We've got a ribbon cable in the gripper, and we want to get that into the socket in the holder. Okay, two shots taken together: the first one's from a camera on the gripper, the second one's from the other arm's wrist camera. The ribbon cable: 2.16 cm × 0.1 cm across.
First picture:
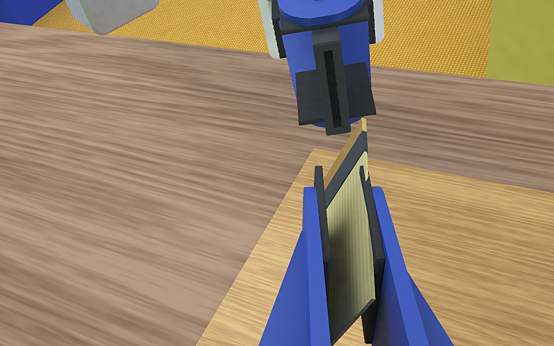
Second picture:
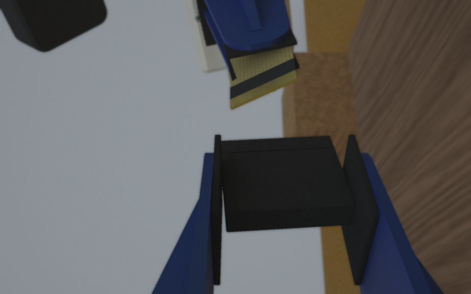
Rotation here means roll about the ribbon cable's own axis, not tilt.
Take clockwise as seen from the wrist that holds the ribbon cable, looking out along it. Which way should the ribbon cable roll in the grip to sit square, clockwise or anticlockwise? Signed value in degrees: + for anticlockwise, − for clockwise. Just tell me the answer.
+20
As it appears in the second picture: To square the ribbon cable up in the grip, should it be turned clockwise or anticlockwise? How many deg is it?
Clockwise, 20°
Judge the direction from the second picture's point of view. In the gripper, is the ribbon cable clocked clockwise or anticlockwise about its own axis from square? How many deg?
Anticlockwise, 20°
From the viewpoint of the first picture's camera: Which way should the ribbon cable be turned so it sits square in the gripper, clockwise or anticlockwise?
Anticlockwise
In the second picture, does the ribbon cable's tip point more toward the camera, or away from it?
Toward
